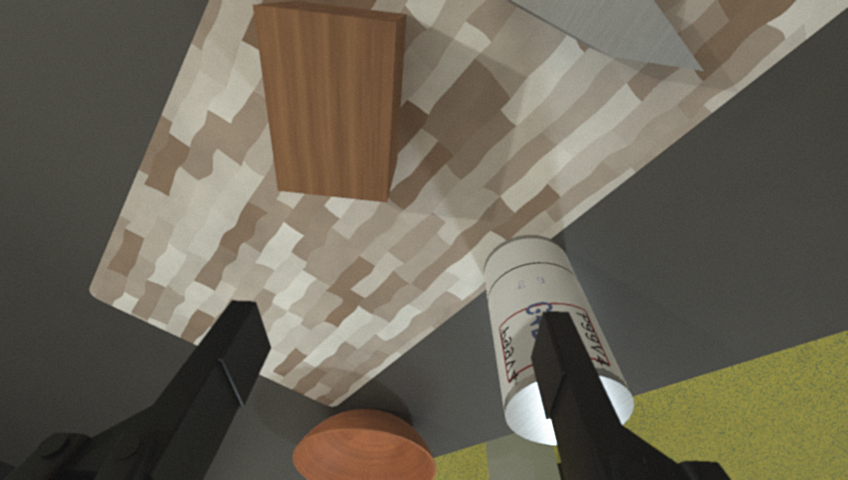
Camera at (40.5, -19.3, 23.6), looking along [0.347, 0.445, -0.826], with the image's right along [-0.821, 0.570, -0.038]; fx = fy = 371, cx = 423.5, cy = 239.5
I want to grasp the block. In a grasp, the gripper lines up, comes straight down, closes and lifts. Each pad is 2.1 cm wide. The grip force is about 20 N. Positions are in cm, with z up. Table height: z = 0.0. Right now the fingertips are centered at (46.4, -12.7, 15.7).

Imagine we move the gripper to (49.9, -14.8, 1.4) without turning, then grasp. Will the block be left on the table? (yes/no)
no

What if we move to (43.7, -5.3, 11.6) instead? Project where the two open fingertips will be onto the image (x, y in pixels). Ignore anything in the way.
(456, 330) and (640, 336)

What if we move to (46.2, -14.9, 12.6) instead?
(255, 220) and (494, 227)
